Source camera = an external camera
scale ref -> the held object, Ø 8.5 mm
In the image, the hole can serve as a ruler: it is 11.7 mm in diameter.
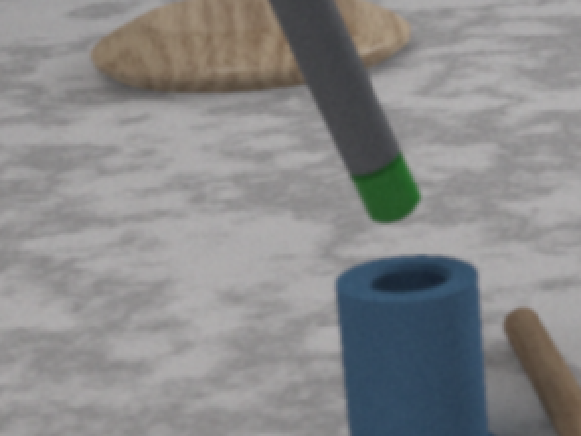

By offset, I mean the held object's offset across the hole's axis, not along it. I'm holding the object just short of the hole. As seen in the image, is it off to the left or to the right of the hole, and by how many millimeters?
To the left, 0.6 mm

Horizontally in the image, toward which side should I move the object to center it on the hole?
The right.

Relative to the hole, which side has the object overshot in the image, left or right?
Left

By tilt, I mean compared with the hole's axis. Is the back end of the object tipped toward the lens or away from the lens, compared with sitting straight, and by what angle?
Toward the lens, 10.2°

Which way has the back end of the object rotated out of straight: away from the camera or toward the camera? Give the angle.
Toward the camera, 10.2°

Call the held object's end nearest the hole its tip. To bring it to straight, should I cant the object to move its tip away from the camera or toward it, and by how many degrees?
Tip toward the camera, 10.2°

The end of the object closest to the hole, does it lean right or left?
It leans right.
